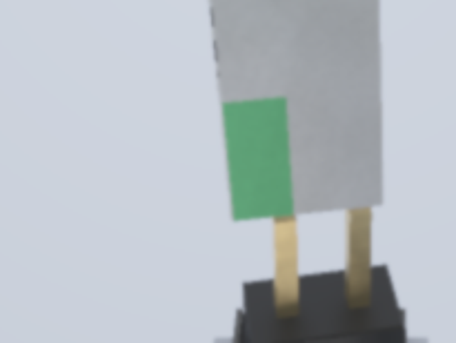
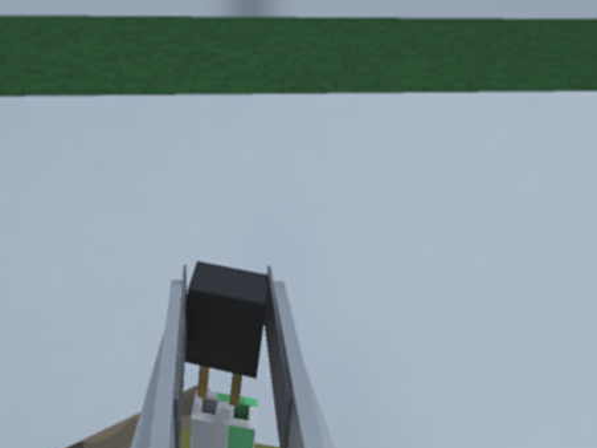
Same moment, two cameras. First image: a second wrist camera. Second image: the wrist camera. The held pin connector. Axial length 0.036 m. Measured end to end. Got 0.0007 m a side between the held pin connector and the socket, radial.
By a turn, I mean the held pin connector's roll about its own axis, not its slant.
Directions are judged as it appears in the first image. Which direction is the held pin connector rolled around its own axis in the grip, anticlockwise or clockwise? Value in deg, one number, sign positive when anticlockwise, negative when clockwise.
12
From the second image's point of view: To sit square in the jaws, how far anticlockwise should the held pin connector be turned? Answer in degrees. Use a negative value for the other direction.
12
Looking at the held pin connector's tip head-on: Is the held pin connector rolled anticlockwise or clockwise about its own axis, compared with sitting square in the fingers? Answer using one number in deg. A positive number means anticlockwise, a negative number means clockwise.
12
